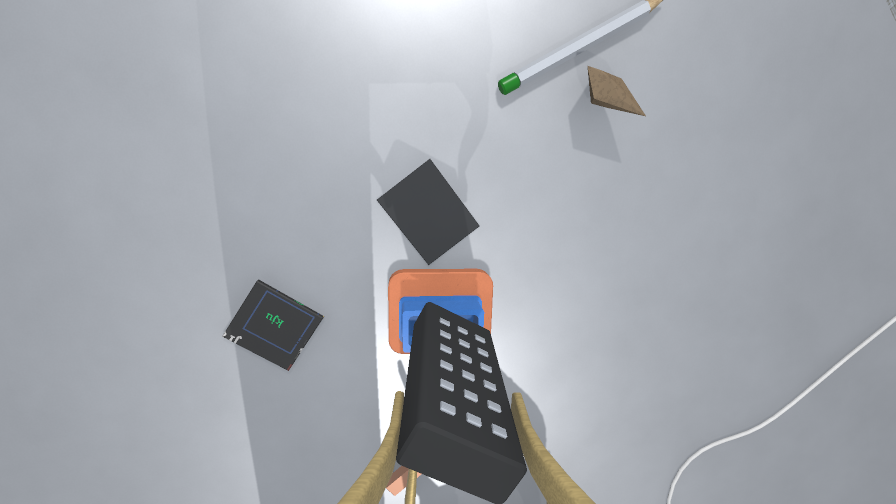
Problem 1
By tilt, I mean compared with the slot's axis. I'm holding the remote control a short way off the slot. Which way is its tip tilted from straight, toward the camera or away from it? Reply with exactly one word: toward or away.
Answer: toward

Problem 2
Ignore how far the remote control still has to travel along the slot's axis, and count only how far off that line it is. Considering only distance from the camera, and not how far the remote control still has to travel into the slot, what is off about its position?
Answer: It is too close to the camera

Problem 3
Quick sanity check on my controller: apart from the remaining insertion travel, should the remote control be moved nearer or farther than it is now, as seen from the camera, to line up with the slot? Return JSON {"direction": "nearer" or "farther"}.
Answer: {"direction": "farther"}

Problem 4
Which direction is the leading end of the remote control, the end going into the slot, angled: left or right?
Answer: right

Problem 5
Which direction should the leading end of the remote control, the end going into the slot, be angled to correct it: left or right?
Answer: left

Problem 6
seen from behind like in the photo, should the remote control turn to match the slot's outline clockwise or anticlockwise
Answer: anticlockwise

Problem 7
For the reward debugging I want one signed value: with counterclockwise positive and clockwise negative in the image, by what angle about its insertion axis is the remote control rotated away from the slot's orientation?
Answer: -27°

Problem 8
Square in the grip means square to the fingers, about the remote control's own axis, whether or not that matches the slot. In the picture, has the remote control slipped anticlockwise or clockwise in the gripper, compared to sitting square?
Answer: clockwise

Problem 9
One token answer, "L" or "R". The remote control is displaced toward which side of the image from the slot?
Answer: R
